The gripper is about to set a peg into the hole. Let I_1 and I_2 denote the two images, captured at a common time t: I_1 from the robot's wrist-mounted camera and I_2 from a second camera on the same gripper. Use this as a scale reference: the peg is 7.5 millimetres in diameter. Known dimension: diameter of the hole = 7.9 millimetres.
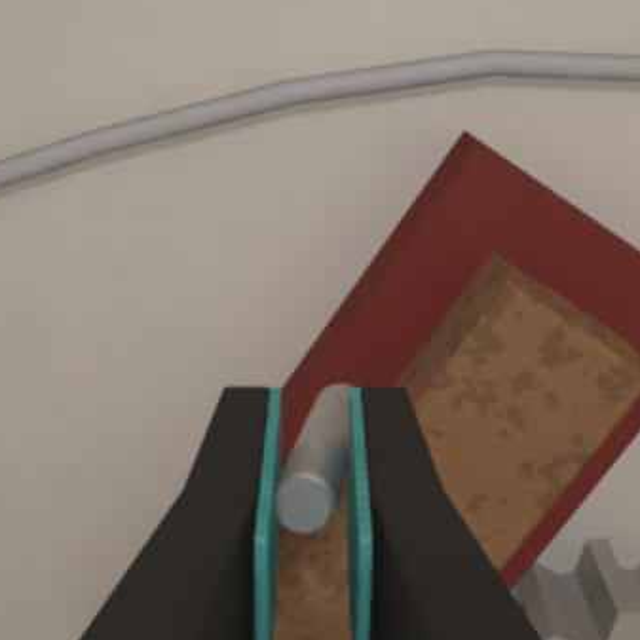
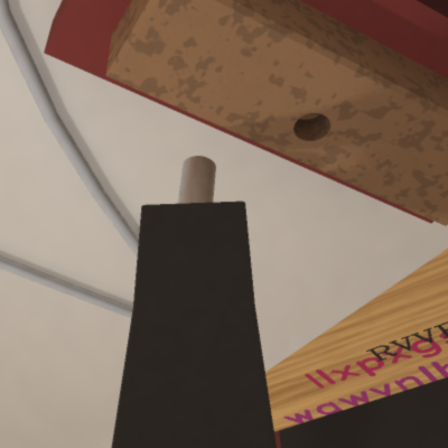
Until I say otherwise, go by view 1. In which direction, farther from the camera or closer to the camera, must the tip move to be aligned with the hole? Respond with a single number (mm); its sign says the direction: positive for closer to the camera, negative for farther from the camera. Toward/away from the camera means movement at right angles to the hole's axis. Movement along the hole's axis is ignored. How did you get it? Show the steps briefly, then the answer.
View 1: tip at (341, 407), hole at (389, 550)
View 2: tip at (199, 164), hole at (312, 127)
Let g be the gap along the axis, d the offset away from view 1's camera, and s the offset to the right in view 1
s ≈ -5.4 mm
In view 1 it looks -20.6 mm out along the axis: 0.52 g + 0.85 d + 0.02 s = -20.6
In view 2 it looks -25.7 mm across the axis (right is positive): 0.99 d + 0.13 s = -25.7
Solving: g = 1.9 mm, d = -25.3 mm
Final answer: -25.3
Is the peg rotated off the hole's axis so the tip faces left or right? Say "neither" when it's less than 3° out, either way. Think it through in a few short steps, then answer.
Tip at (341, 407)
30 mm back along its center line: (309, 486)
If it were straight, that would be at (346, 512)
The difference has a component of 34.2 px left
At about 8.52 px/mm, that's 34.2 / 8.52 = 4.0 mm
Its rear end leans asin(4.0 / 30) = 8° that way, so its tip points right
Final answer: right
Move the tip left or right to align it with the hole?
right
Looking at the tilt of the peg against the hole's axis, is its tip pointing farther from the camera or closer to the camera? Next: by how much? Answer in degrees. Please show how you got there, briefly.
Tip at (341, 407)
30 mm back along its center line: (309, 486)
If it were straight, that would be at (346, 512)
The difference has a component of 27.0 px closer to the camera
At about 7.56 px/mm, that's 27.0 / 7.56 = 3.6 mm
Its rear end leans asin(3.6 / 30) = 7° that way, so its tip points farther from the camera
Final answer: farther, 7°
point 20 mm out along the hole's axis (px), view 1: (398, 629)
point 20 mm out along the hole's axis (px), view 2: (326, 193)
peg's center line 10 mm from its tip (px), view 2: (195, 200)
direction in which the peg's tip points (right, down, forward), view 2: [0.12, -0.79, 0.60]
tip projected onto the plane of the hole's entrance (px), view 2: (199, 158)
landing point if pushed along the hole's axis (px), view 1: (341, 402)
